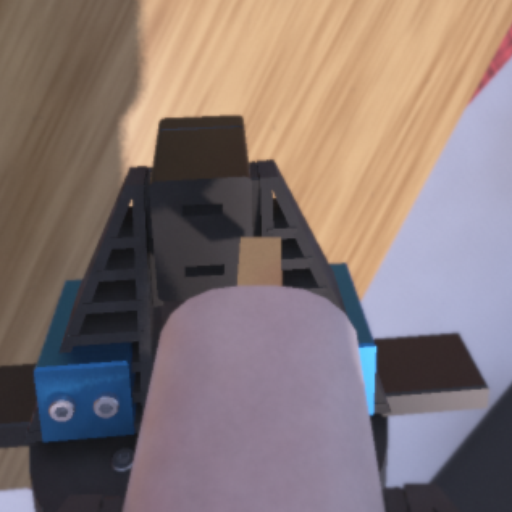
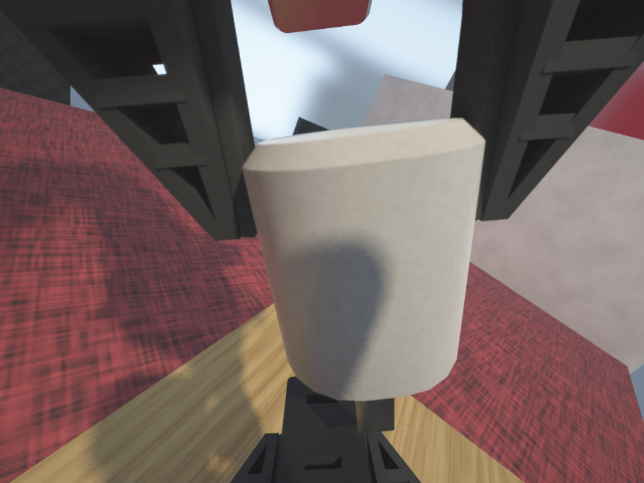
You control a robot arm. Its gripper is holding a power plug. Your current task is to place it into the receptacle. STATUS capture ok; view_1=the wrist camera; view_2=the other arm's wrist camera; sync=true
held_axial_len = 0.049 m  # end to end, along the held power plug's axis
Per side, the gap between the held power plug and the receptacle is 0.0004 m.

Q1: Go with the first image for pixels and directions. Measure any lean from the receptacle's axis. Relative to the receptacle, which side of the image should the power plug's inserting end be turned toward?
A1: Left
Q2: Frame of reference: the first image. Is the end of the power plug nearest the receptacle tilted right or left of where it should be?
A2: right
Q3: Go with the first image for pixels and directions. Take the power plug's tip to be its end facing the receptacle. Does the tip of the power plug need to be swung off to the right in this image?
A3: No.
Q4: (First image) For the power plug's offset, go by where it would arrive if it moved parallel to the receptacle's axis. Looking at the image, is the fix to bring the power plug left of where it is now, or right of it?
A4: The fix is to bring it left.
